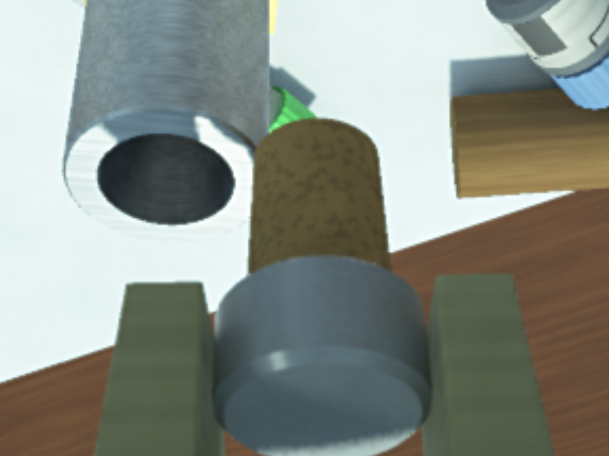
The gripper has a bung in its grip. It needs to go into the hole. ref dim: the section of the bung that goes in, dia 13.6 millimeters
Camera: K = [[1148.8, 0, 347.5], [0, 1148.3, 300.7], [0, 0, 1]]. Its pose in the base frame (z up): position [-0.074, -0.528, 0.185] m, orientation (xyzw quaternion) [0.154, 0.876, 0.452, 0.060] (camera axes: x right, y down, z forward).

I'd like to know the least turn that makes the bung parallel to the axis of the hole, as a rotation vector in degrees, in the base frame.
[0, 0, 0]

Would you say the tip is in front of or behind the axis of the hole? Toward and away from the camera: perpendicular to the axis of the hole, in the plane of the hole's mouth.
In front

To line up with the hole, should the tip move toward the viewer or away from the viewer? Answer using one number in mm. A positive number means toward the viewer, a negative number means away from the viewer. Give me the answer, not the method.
-3.8

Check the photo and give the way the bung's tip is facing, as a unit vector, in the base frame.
[0.00, 0.00, -1.00]

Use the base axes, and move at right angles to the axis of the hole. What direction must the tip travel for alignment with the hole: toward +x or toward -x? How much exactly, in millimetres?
15.4 mm +x

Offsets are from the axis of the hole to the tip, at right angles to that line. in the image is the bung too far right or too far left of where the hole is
too far right

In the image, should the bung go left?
Yes
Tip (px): [316, 162]
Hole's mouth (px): [166, 181]
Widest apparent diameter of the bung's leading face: 126 px
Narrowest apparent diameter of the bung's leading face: 86 px
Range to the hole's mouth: 12.0 cm
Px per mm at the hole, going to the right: 9.9
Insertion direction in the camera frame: [-0.03, -0.81, 0.58]

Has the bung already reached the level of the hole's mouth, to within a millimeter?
Yes
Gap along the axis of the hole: 0.2 mm
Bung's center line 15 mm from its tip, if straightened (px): [319, 281]
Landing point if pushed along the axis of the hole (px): [316, 161]
